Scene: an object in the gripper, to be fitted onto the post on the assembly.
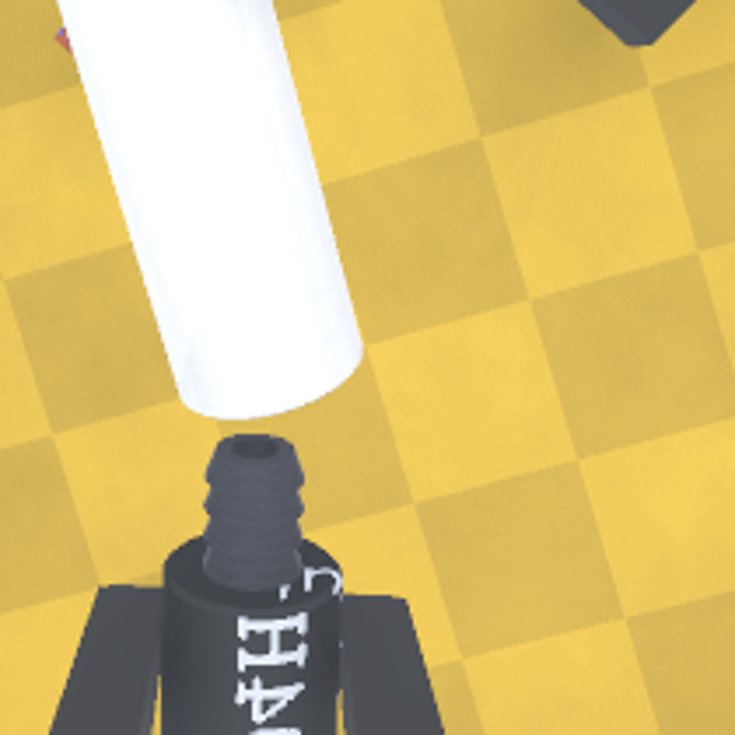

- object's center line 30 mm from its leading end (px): (169, 16)
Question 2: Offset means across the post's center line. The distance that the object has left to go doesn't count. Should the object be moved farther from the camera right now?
Yes
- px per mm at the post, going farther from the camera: 4.1
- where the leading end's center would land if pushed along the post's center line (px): (267, 535)
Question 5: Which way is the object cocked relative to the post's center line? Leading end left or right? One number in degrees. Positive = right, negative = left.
+16
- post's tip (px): (255, 448)
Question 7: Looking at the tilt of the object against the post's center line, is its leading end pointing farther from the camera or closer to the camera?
farther
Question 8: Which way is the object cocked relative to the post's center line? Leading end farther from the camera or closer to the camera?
farther
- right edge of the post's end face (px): (294, 449)
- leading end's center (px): (271, 371)
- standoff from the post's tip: 0.014 m
